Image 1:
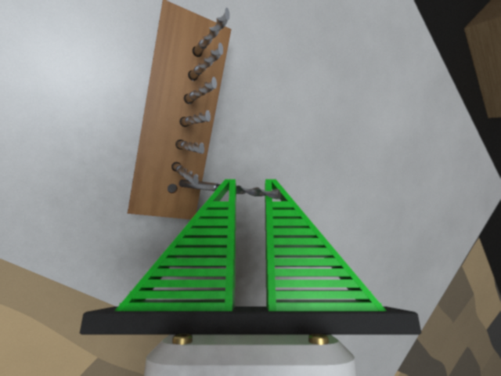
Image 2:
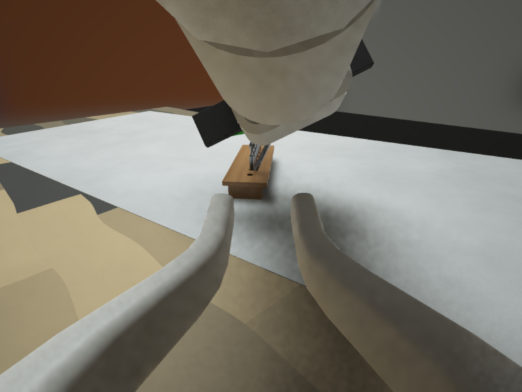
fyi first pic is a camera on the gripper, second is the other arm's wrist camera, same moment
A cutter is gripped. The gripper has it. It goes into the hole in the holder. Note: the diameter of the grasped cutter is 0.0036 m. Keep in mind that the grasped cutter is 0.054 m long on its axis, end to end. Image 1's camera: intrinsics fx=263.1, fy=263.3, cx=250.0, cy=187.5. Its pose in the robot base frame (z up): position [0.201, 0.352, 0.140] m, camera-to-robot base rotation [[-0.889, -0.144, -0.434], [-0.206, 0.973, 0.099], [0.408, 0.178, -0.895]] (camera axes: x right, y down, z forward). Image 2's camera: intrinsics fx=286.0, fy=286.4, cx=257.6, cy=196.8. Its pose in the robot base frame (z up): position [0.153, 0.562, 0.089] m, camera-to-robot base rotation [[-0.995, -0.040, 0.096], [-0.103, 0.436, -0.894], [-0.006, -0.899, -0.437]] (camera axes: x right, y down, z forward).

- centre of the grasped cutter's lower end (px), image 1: (181, 183)
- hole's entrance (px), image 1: (172, 188)
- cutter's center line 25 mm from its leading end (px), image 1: (218, 187)
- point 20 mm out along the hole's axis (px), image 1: (179, 197)
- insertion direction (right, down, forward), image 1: [-0.41, -0.18, 0.90]
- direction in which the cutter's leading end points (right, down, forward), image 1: [-0.77, -0.08, 0.63]
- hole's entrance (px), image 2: (250, 174)
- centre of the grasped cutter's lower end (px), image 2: (255, 170)
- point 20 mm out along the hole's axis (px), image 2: (249, 147)
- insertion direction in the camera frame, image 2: [0.01, 0.90, 0.44]
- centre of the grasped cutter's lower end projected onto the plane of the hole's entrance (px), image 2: (255, 173)
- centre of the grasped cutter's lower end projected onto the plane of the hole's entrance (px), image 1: (180, 182)
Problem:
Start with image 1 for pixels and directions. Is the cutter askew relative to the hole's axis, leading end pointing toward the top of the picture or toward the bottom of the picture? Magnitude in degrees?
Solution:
2° down
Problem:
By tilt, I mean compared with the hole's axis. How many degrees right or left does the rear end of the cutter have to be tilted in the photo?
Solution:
27° left.
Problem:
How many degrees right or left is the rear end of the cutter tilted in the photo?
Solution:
27° right.
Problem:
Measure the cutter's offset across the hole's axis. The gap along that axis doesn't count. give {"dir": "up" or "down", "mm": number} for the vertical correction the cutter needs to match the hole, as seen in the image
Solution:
{"dir": "down", "mm": 2.7}
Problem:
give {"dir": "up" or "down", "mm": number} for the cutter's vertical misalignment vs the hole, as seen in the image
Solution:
{"dir": "up", "mm": 2.7}
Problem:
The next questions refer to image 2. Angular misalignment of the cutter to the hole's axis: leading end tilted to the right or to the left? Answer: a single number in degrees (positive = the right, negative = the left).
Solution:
-26
